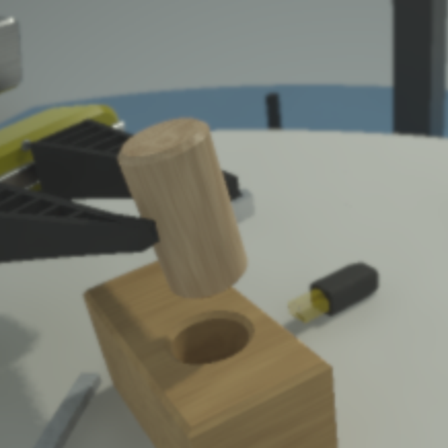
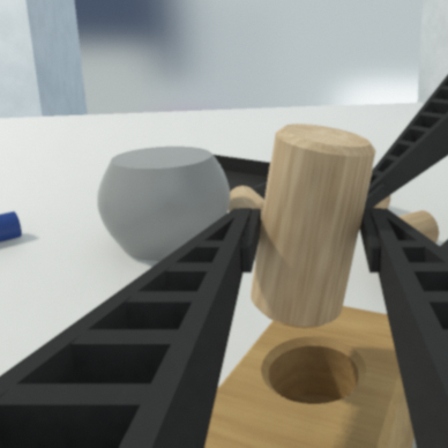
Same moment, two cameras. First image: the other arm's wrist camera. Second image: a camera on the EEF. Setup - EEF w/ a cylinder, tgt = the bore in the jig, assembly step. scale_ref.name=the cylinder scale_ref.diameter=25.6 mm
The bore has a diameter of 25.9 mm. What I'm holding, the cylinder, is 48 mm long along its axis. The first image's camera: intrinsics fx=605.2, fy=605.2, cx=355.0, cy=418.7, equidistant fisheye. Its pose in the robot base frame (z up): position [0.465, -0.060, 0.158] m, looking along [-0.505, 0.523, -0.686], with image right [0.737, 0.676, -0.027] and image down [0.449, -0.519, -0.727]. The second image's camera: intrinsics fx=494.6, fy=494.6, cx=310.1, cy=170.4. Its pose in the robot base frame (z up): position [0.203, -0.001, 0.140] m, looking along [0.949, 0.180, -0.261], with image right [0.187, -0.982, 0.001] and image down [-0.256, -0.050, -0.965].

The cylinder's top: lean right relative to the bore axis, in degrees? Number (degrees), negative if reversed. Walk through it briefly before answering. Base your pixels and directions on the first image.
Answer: Tip at (209, 275)
30 mm back along its center line: (180, 193)
If it were straight, that would be at (193, 185)
The difference has a component of 14.3 px left
At about 3.55 px/mm, that's 14.3 / 3.55 = 4.0 mm
Its top leans asin(4.0 / 30) = 8° that way, so its tip points right
Answer: -8
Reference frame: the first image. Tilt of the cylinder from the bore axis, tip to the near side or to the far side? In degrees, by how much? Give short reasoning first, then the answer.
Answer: If it were straight, the cylinder would be seen about 62° from end-on
It's seen about 56° from end-on
Its top leans 62 - 56 = 6° to the near side, so its tip points to the far side
Answer: Far side, 6°
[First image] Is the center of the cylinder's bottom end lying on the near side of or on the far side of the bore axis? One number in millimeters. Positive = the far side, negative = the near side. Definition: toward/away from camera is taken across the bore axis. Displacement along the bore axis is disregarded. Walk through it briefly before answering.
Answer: The first image: tip at (209, 275), bore at (208, 335)
The second image: tip at (295, 304), bore at (313, 366)
Let g be the gap along the axis, d the offset away from the first image's camera, and s the offset to the right in the first image
s ≈ 3.9 mm
In the first image it looks 18.2 mm out along the axis: 0.83 g + 0.55 d - 0.01 s = 18.2
In the second image it looks 15.9 mm out along the axis: 0.8 g - 0.45 d + 0.39 s = 15.9
Solving: g = 19.8 mm, d = 3.3 mm
Answer: 3.3
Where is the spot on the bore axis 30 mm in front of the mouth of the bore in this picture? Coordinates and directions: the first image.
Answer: (192, 253)
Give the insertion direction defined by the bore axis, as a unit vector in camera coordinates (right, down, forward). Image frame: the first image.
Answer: [0.03, 0.73, 0.69]
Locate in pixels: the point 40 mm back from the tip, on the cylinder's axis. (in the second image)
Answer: (321, 166)
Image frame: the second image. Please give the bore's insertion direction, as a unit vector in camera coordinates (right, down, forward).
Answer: [0.00, 0.97, 0.26]
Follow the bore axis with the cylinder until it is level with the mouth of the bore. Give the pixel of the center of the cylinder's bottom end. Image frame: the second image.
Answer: (296, 366)
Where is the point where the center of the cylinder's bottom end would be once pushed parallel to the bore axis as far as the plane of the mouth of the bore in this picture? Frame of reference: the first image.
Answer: (219, 328)
